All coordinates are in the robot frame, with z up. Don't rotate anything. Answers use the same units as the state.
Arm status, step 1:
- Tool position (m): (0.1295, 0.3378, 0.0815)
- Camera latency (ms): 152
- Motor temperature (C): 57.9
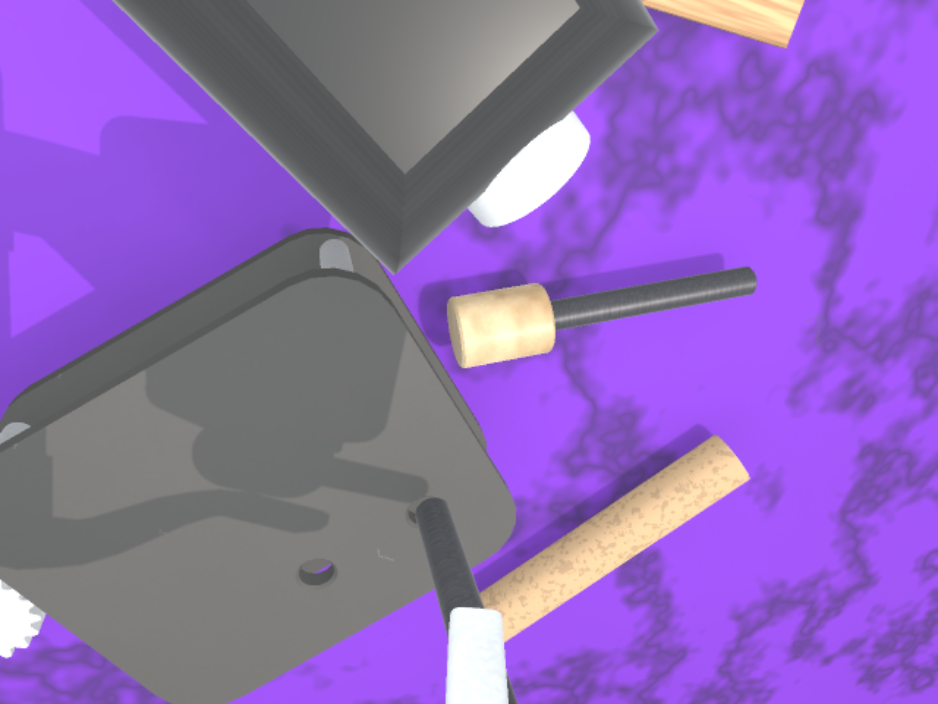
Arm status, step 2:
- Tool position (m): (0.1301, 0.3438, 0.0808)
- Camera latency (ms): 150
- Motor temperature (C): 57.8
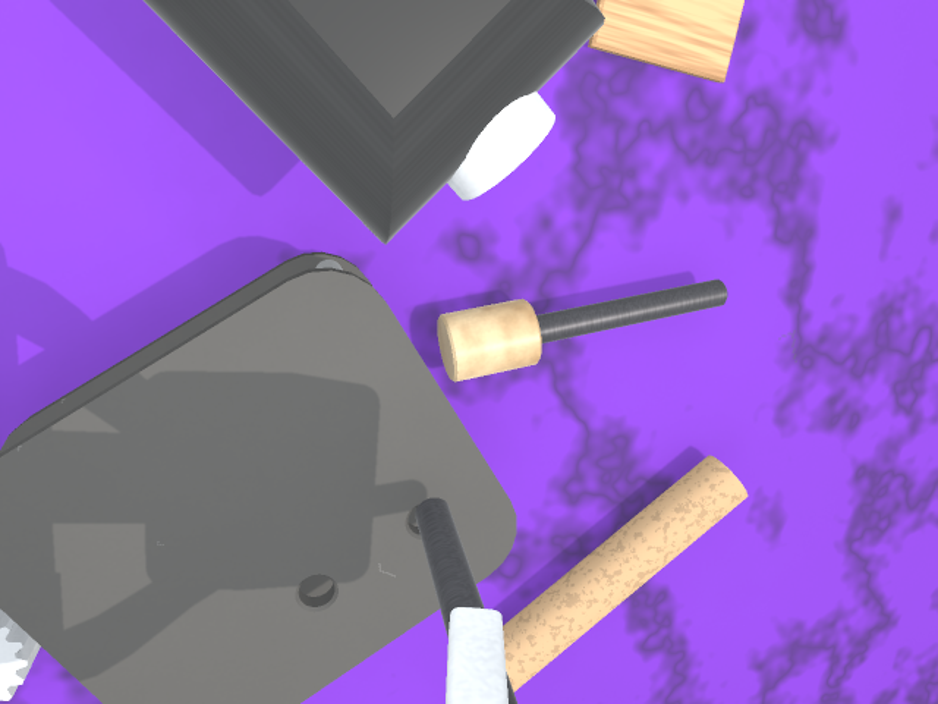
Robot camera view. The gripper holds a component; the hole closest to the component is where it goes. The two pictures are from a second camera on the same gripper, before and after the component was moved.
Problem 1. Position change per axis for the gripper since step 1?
(0.0006, 0.0060, -0.0007)

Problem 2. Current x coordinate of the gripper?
0.1301
